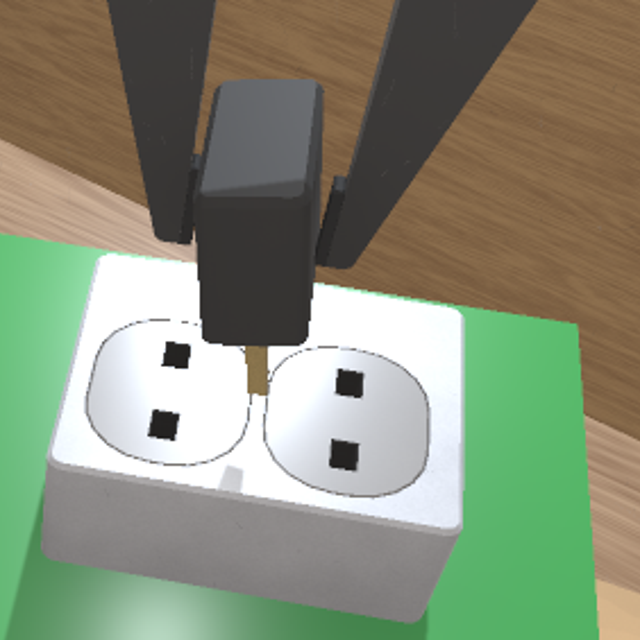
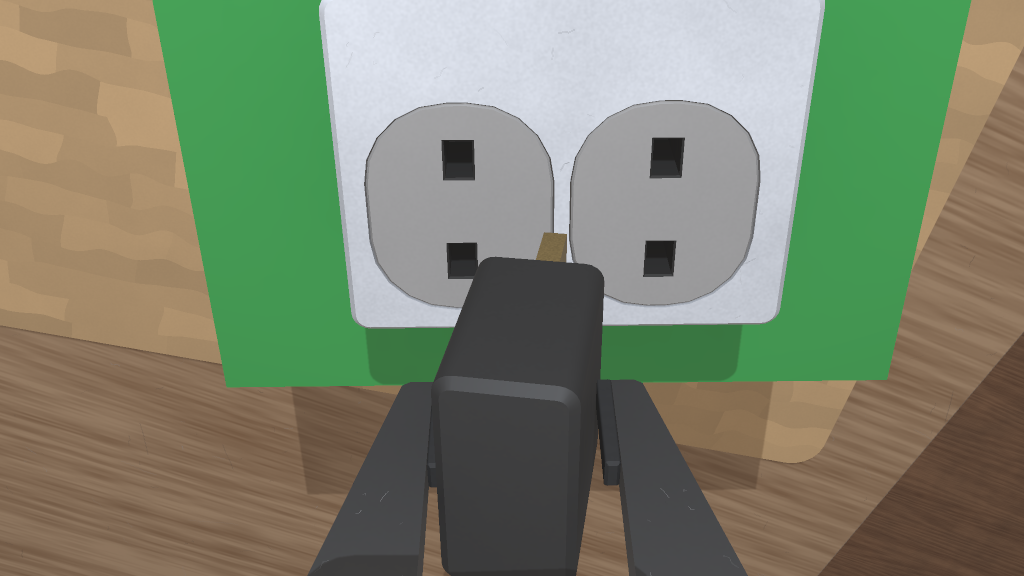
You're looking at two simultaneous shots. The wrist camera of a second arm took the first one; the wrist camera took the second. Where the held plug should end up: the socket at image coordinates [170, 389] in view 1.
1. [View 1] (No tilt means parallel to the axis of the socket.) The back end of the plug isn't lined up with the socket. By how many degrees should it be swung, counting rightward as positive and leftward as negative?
+10°

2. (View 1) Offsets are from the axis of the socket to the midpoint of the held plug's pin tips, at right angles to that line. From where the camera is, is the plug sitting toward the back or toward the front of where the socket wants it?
front

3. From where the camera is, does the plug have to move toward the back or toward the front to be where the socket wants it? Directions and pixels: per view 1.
back

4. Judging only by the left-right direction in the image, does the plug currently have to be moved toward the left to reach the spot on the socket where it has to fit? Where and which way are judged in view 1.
Yes
